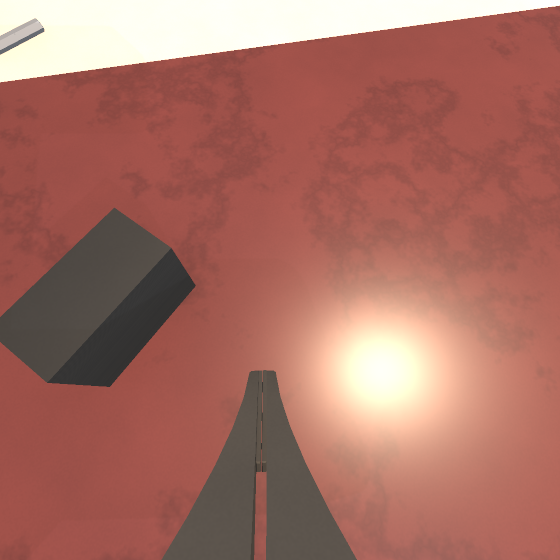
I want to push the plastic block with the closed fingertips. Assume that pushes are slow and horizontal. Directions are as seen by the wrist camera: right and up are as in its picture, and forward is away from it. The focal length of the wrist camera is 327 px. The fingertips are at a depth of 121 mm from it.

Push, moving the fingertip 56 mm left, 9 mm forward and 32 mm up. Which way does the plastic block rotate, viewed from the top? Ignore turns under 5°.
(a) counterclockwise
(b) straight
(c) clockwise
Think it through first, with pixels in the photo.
The push goes from (262, 374) to (122, 288).
In the photo, it goes mostly left.
The center of mass is at (111, 303). Projected to the push's height, it's at (123, 310).
The push's line passes above the center of mass.
Pushing left, above the center of mass, turns it counterclockwise.
Answer: a
